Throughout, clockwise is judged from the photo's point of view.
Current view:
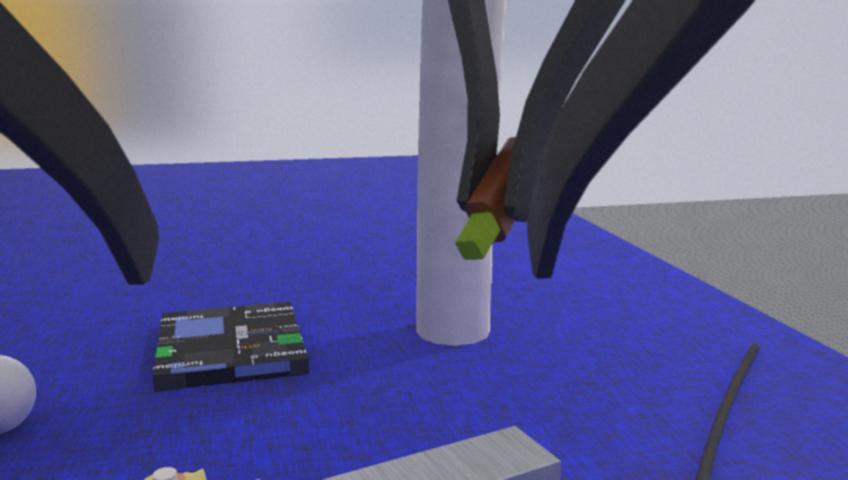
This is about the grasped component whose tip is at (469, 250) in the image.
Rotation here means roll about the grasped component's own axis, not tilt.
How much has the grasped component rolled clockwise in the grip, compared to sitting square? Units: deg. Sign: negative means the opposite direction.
-14
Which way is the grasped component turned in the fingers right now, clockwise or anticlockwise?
anticlockwise
